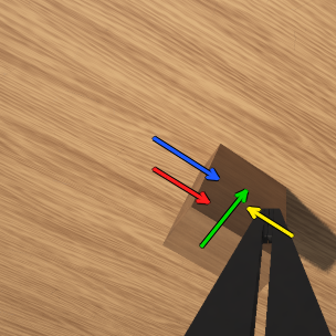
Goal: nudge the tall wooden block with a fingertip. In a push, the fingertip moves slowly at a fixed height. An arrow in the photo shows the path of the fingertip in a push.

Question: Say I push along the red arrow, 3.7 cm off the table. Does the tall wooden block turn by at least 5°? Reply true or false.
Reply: true
